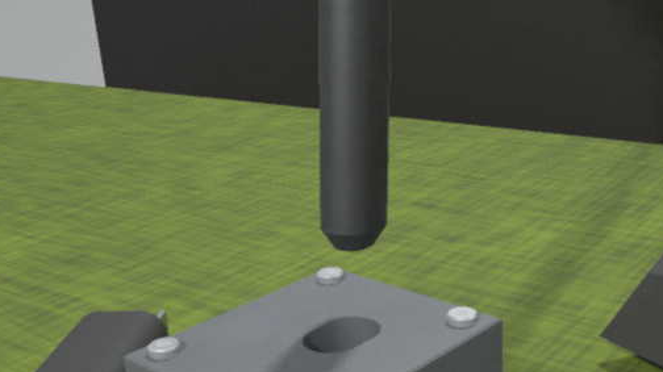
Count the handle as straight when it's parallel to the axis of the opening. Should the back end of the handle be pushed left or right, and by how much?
Left, 4°
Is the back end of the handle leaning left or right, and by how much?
Right, 4°
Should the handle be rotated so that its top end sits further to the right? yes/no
no
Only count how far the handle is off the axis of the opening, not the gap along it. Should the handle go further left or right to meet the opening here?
left
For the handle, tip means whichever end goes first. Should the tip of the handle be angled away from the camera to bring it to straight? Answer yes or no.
yes
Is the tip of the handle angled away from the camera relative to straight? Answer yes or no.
no
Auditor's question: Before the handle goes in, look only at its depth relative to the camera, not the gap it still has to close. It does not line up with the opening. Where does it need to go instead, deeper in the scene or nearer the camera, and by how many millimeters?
Nearer the camera, 10.7 mm
